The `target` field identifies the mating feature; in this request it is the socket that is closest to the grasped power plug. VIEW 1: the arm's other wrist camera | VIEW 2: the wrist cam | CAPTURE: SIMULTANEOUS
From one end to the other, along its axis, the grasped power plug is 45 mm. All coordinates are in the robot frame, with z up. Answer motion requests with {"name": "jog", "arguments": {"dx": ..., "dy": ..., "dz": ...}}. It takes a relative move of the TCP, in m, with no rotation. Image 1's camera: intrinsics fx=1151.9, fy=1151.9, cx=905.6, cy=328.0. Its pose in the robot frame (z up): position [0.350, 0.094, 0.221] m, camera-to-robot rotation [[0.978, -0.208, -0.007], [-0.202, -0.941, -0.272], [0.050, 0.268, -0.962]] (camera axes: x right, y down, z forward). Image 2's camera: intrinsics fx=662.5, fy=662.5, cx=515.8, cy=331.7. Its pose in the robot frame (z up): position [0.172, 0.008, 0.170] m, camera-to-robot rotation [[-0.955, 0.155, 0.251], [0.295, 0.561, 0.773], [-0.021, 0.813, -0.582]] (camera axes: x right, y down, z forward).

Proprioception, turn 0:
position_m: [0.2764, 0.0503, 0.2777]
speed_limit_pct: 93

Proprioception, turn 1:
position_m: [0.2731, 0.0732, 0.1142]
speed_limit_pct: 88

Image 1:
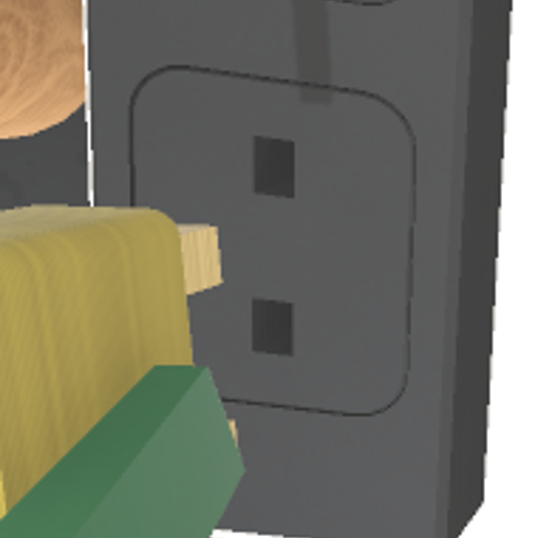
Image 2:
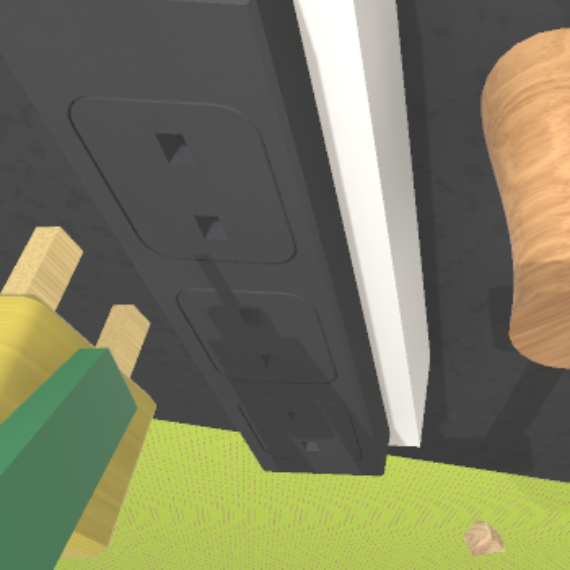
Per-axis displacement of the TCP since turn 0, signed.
[-0.0033, 0.0229, -0.1635]
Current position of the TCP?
[0.2731, 0.0732, 0.1142]
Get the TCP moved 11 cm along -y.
{"name": "jog", "arguments": {"dx": 0.0000, "dy": -0.1100, "dz": 0.0000}}
